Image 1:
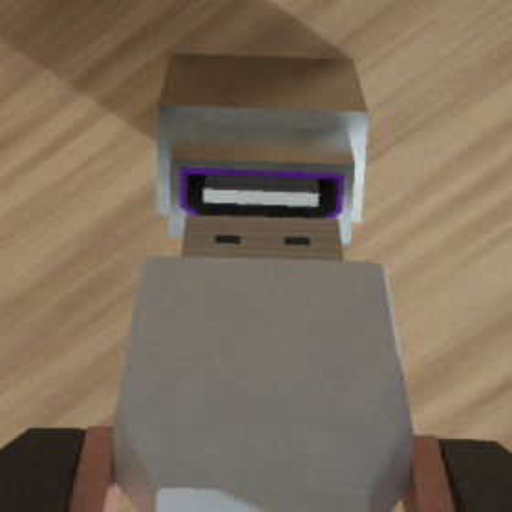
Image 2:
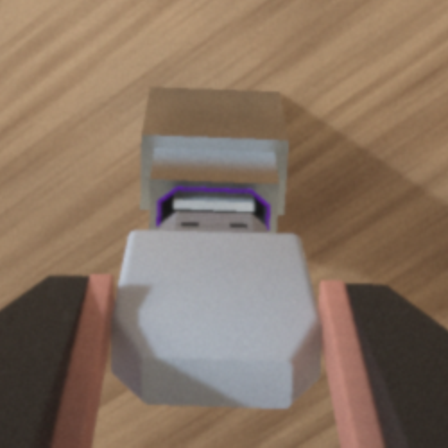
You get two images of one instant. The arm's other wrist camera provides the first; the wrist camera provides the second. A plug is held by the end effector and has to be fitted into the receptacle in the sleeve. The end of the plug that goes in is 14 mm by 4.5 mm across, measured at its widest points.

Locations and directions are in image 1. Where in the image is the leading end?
(261, 236)
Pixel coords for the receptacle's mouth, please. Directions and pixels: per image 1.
(261, 201)
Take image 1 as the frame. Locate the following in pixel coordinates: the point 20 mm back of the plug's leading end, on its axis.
(261, 373)
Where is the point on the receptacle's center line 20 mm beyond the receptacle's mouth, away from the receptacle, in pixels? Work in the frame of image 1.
(262, 296)
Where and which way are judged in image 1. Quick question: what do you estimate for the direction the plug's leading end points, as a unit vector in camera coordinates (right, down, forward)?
[0.03, -0.40, 0.91]
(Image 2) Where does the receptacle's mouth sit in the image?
(213, 208)
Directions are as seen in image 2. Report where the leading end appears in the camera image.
(213, 228)
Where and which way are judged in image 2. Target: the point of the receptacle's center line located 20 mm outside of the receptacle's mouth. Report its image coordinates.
(213, 293)
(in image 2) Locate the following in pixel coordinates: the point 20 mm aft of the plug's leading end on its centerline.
(214, 302)
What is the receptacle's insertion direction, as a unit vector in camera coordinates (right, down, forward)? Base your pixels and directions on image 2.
[0.03, -0.29, 0.96]
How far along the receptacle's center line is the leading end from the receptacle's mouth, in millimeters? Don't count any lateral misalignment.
7 mm
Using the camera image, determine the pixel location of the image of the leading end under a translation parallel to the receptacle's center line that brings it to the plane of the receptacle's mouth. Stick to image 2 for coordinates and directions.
(213, 203)
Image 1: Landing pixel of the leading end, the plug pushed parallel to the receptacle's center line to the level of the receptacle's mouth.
(261, 208)
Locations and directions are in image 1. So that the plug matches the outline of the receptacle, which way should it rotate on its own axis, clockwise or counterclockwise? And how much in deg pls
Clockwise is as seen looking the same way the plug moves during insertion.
Clockwise, 1°
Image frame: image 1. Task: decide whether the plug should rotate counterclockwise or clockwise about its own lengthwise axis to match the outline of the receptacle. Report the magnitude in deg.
Clockwise, 1°
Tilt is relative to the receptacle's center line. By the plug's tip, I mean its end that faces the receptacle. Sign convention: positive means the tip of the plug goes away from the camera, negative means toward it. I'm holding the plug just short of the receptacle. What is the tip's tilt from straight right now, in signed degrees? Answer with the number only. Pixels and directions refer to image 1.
-7
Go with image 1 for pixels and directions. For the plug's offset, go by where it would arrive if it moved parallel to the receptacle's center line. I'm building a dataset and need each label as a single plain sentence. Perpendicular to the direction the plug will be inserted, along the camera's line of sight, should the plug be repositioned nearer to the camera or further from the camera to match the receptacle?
It should be repositioned nearer to the camera.
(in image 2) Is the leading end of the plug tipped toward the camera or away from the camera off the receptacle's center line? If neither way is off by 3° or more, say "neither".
Away
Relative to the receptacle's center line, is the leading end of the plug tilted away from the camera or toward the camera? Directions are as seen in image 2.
Away
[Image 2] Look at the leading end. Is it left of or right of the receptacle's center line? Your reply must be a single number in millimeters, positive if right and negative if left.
0
